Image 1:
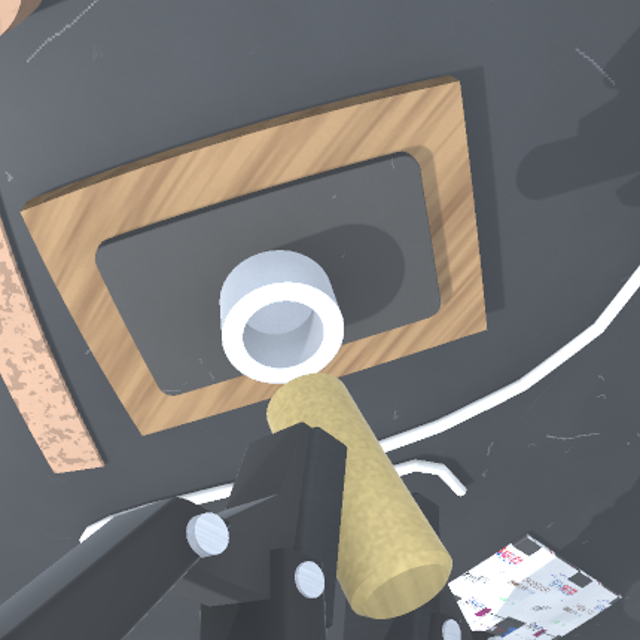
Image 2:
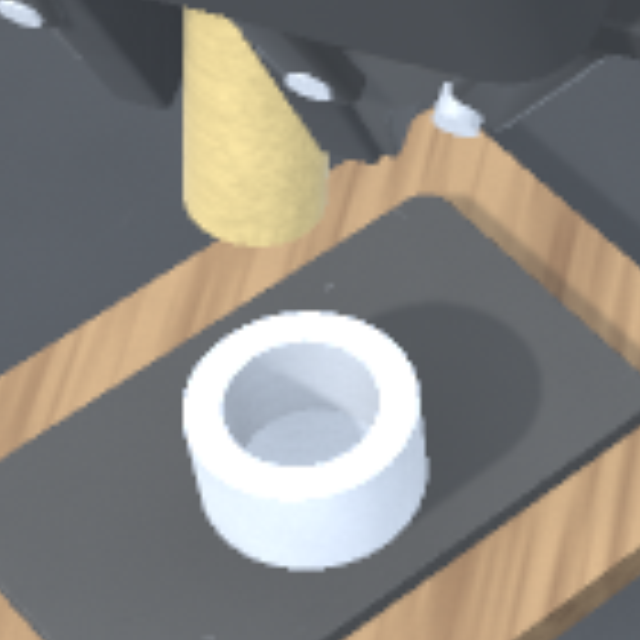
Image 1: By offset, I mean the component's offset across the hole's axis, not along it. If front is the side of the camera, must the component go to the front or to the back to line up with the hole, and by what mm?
To the back, 6 mm.
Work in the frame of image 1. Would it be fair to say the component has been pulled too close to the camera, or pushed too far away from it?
pulled
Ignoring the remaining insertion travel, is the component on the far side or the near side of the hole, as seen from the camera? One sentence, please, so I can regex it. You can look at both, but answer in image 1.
It is on the near side.
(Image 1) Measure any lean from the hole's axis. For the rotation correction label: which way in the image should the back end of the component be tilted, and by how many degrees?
Left, 9°
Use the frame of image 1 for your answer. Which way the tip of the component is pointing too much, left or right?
It points too much to the left.
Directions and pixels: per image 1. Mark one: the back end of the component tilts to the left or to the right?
right
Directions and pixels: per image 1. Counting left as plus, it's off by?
-1 mm
